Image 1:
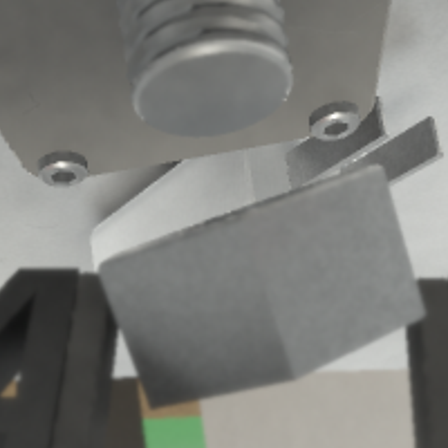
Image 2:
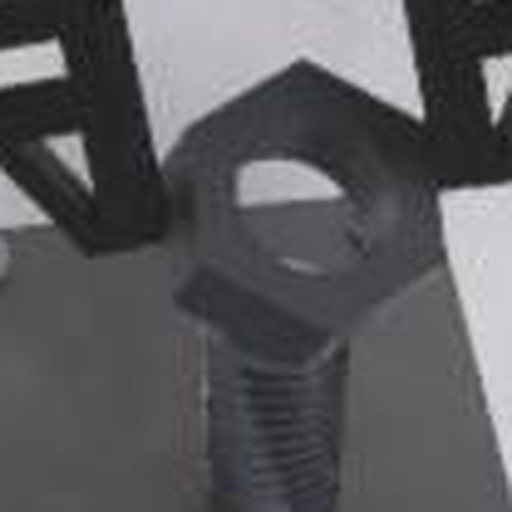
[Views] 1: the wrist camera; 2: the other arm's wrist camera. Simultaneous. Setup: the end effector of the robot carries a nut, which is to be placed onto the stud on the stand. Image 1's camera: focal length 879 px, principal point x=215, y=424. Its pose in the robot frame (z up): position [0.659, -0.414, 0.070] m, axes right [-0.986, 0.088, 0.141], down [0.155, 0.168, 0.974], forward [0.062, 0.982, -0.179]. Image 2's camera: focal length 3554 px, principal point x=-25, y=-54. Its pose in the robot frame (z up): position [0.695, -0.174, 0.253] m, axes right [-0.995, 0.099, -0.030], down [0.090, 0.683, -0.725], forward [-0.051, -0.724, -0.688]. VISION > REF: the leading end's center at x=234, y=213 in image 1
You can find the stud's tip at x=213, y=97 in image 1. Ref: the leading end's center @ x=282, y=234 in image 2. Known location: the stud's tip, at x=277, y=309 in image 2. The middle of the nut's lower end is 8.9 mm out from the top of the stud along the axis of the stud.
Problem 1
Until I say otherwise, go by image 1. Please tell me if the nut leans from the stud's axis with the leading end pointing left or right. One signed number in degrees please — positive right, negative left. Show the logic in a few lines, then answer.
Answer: Leading end at x=234, y=213
10 mm back along its center line: x=278, y=347
If it were straight, that would be at x=255, y=350
The difference has a component of 24.2 px right
At about 14.32 px/mm, that's 24.2 / 14.32 = 1.7 mm
Its back end leans asin(1.7 / 10) = 10° that way, so its leading end points left
Final answer: -10
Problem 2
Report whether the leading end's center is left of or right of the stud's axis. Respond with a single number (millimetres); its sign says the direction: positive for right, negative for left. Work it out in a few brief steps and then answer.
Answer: Leading end at x=234, y=213, stud at x=213, y=97
Gap along the axis ≈ 8.9 mm
Pushed straight on, it lands at x=215, y=96
Its miss has a component of 2.5 px right
Scale that way ≈ 14.0 px/mm
Offset = 2.5 / 14.0 = 0.2 mm
Final answer: 0.2
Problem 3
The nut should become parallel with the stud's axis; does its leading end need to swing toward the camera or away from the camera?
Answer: Away
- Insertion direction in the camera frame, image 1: [-0.14, -0.97, 0.18]
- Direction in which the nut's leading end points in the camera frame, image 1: [-0.33, -0.91, -0.24]
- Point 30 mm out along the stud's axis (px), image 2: x=289, y=47
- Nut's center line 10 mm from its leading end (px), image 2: x=317, y=194
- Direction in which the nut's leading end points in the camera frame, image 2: [-0.18, 0.38, 0.91]
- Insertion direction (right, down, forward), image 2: [0.03, 0.72, 0.69]
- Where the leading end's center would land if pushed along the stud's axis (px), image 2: x=279, y=308
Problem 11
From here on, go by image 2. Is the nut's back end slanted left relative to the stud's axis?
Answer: No
